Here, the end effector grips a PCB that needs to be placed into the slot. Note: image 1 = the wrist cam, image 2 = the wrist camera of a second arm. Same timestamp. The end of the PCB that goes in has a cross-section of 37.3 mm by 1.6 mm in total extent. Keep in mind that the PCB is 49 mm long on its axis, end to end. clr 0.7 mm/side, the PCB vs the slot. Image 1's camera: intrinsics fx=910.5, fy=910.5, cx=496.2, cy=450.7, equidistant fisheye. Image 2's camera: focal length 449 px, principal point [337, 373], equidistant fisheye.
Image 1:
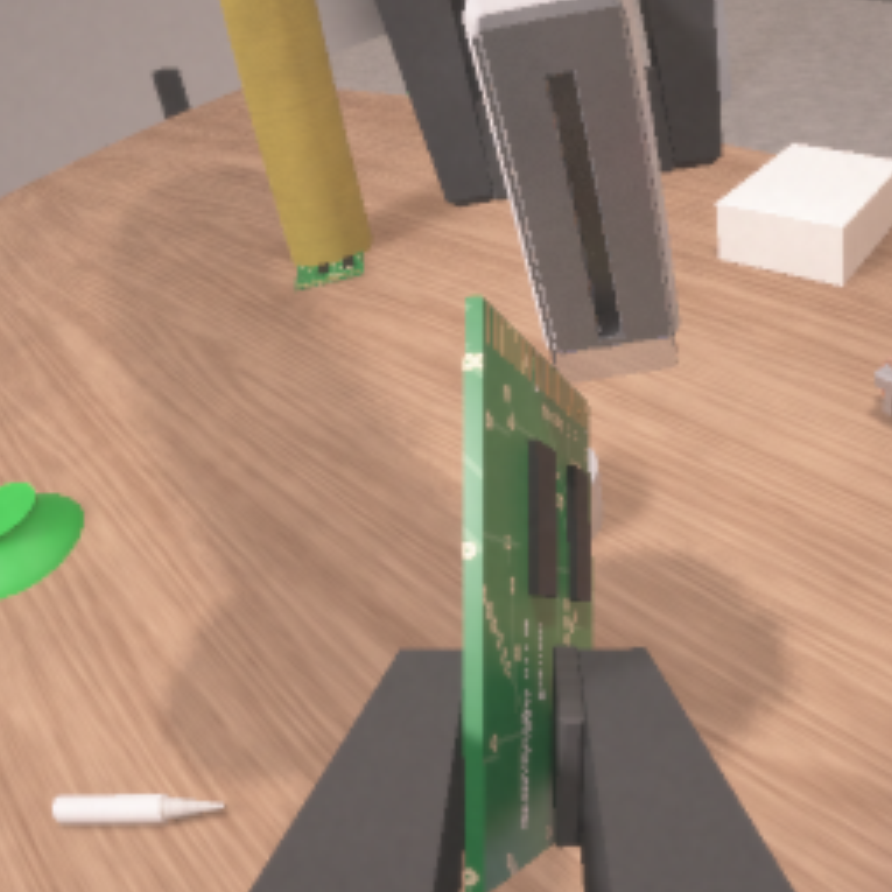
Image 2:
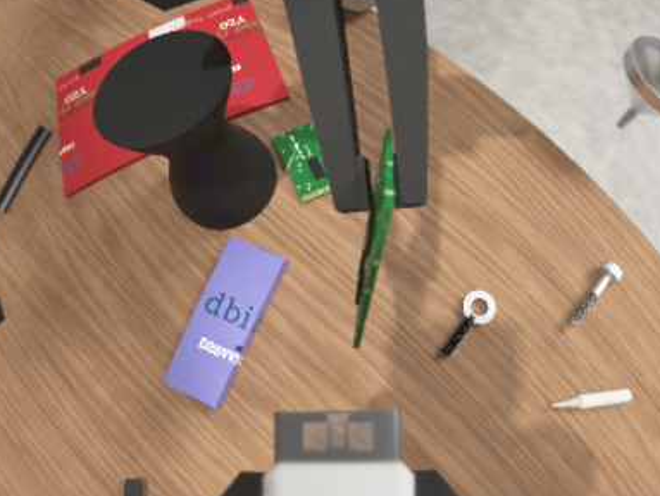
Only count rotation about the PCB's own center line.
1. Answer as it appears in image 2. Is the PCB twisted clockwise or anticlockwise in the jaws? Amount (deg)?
clockwise, 18 degrees
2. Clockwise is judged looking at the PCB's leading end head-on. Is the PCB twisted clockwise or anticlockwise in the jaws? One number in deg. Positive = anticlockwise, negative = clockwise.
-18
